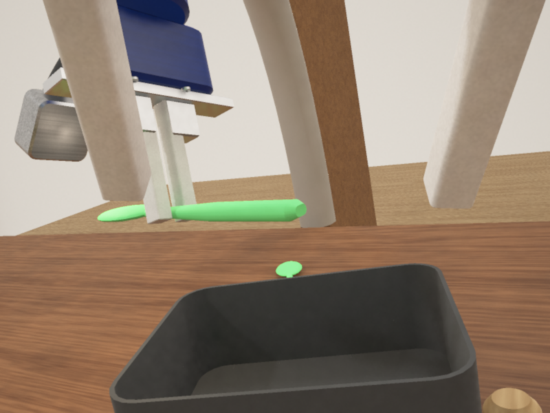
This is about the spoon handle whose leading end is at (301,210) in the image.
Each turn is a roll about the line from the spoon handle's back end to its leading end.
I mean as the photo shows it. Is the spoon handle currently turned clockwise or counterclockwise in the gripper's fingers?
counterclockwise

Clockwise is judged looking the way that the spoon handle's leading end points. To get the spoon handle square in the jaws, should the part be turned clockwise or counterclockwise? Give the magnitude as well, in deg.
counterclockwise, 14.8°
